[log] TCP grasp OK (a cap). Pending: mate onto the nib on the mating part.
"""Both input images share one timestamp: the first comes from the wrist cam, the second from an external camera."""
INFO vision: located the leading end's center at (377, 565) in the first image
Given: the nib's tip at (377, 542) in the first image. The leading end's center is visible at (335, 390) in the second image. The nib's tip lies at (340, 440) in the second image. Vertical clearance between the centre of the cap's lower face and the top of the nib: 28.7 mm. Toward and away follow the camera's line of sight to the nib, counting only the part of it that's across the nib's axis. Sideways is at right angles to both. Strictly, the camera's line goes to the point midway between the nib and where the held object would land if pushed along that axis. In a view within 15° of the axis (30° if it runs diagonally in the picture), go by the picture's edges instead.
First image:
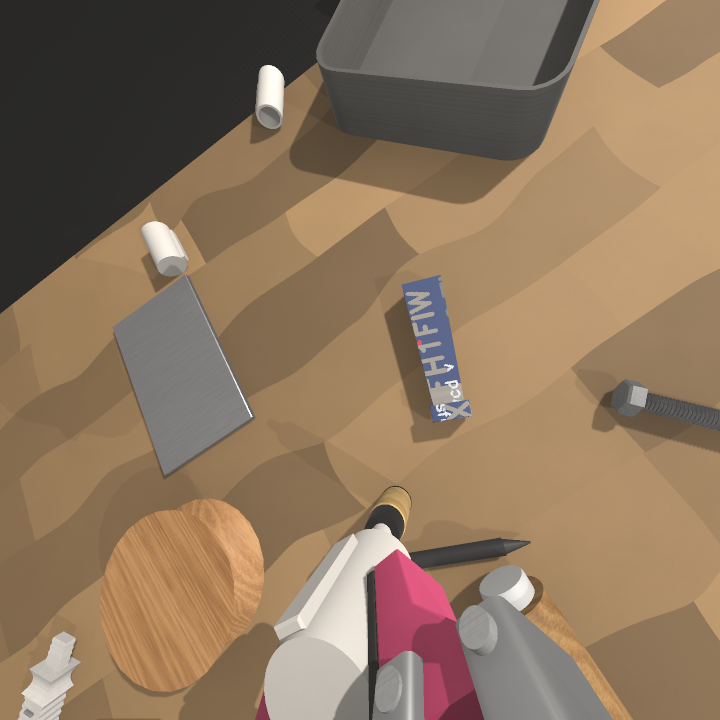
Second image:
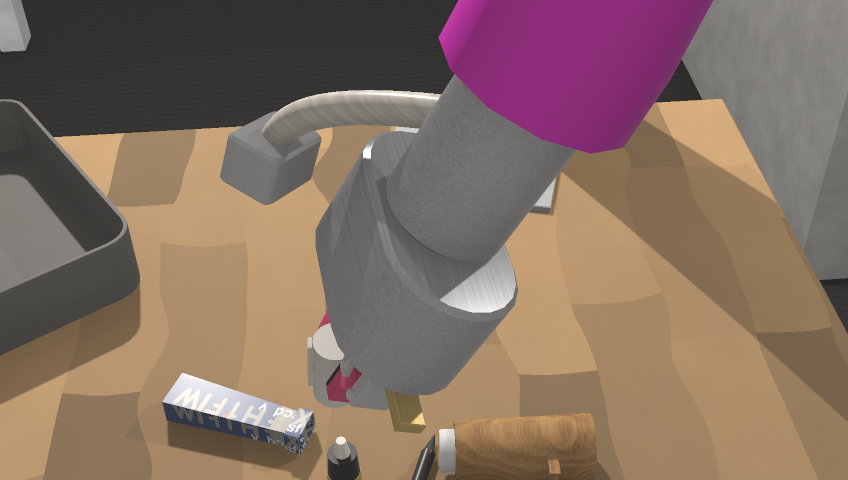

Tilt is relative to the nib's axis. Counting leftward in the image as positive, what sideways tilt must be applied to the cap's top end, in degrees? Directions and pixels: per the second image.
4°

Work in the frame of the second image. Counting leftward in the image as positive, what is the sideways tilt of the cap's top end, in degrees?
-4°

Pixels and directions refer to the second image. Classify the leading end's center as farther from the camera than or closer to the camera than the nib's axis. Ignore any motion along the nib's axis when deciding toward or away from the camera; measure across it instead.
Farther

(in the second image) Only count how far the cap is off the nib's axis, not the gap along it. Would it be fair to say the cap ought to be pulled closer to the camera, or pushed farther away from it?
pulled

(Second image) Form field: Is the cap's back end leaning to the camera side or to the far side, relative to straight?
The back end leans 9° to the camera side.

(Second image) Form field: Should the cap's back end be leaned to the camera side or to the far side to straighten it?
The back end should be leaned 9° to the far side.
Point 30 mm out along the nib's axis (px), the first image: (359, 582)
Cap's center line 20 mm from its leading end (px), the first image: (354, 619)
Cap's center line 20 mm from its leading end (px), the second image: (335, 365)
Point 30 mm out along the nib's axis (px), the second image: (336, 398)
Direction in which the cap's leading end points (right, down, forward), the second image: [-0.07, 0.66, 0.75]
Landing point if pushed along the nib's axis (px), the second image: (338, 430)
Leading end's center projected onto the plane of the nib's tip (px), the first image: (390, 531)

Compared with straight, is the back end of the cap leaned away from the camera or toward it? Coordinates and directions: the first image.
Away from the camera
